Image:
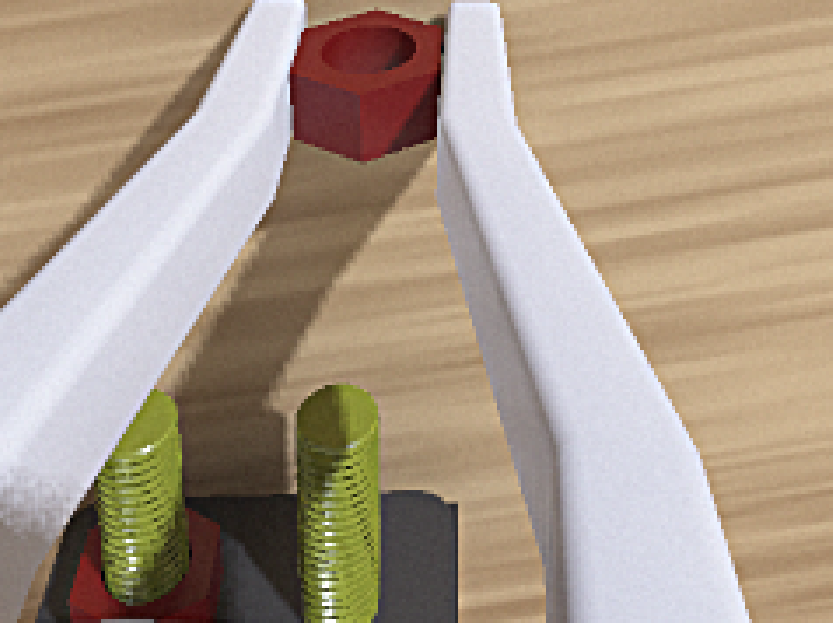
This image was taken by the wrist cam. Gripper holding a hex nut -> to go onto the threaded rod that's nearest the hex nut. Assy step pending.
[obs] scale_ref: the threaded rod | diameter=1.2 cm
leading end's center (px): (372,115)
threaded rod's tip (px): (337,414)
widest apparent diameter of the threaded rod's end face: 84 px
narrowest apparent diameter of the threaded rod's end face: 66 px
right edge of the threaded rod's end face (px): (378,411)
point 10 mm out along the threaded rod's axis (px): (336,359)
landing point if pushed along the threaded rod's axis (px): (372,365)
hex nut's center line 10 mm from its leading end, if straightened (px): (372,52)

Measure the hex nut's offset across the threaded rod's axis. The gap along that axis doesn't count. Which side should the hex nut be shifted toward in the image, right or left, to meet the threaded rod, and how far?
Left, 5.1 mm

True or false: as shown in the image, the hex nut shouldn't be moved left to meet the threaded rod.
False

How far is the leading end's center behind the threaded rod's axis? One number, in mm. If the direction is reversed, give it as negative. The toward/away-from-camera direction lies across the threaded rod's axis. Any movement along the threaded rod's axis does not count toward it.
+8.2

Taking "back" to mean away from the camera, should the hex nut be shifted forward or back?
forward

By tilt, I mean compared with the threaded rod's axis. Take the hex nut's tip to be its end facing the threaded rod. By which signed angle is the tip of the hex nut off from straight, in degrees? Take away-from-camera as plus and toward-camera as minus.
-3°

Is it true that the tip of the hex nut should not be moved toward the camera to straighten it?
Yes
